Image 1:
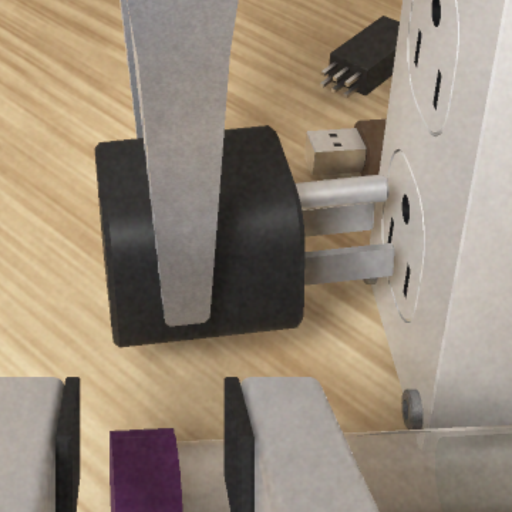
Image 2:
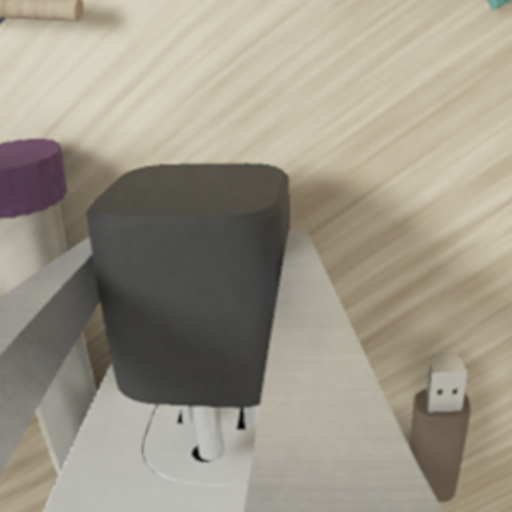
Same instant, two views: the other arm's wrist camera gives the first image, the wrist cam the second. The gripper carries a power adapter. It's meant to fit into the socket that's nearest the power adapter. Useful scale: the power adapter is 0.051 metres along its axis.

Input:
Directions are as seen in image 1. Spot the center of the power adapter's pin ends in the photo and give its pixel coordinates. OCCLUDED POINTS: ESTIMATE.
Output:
[384, 213]
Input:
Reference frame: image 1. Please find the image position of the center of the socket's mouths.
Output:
[401, 234]
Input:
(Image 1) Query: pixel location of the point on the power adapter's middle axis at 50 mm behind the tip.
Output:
[108, 242]
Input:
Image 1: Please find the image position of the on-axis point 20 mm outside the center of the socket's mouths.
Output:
[291, 236]
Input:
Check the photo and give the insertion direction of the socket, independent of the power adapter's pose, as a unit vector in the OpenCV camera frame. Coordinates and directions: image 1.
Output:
[1.00, -0.01, 0.03]
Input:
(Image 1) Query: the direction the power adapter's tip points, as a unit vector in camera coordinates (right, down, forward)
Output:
[0.99, -0.09, 0.06]
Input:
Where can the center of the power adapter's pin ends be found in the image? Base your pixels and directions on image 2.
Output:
[216, 434]
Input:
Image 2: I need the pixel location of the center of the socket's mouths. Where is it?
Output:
[209, 432]
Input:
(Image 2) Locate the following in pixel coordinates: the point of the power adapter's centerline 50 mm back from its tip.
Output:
[192, 190]
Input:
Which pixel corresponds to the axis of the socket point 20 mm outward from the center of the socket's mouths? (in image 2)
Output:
[204, 356]
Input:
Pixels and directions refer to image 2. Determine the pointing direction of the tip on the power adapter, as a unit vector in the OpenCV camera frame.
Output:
[-0.01, 0.92, 0.39]
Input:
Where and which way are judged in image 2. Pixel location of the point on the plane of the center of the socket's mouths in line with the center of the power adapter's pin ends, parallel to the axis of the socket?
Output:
[217, 444]
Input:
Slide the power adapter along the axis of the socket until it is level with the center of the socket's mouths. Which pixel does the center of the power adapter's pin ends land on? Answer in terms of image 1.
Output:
[401, 213]
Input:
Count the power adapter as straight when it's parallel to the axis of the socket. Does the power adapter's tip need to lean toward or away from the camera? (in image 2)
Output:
It needs to lean away from the camera.
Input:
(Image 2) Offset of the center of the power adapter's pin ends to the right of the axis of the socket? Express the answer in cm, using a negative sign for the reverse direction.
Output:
0.15
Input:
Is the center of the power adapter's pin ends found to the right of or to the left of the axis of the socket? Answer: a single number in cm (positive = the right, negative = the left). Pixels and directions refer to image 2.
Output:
0.15
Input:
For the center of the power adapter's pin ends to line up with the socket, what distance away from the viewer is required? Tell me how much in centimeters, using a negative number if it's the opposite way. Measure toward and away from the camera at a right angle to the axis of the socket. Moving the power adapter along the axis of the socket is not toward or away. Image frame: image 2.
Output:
0.35
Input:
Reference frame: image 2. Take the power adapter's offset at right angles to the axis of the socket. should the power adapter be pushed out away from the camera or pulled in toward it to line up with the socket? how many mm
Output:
pushed out away from the camera, 3.5 mm
